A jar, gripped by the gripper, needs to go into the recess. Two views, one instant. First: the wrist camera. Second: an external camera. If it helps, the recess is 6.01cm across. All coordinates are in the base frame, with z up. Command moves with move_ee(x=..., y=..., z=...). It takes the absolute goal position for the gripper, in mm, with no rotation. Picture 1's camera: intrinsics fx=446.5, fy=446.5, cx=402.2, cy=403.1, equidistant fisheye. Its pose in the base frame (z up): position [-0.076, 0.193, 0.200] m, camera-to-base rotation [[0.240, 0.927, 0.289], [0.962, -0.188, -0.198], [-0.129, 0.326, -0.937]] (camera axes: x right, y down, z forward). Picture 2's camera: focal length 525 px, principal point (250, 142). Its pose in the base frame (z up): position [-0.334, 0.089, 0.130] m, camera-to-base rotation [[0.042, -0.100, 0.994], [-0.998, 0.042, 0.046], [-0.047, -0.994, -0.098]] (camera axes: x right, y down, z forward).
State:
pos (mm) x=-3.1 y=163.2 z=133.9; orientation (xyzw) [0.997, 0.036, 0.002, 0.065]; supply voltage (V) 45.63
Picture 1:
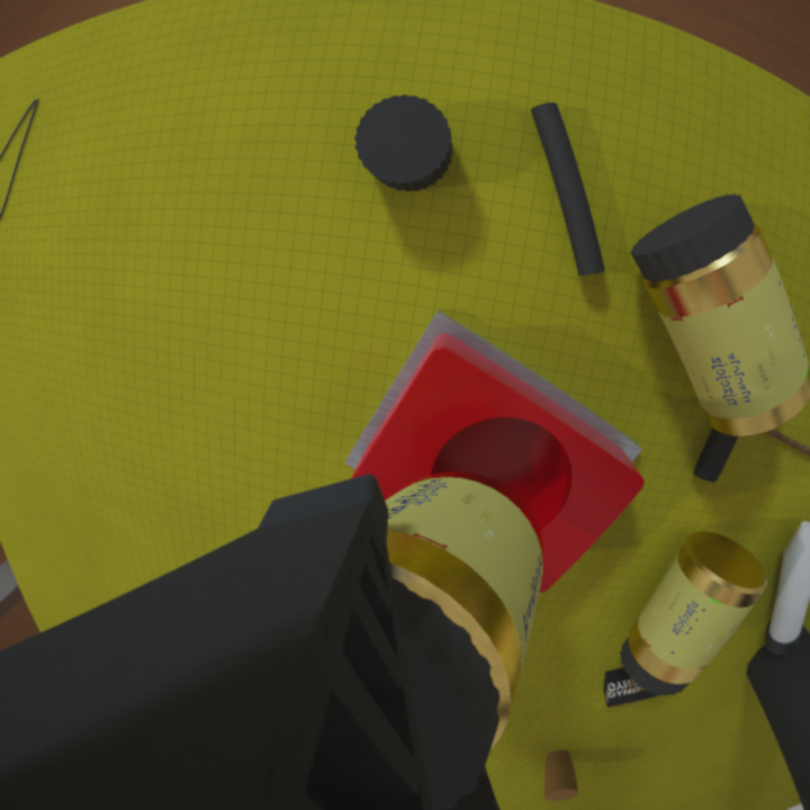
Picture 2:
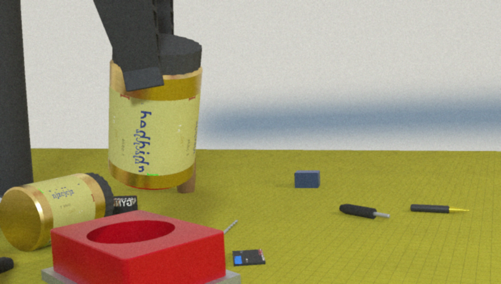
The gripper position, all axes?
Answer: x=-3.1 y=163.2 z=133.9
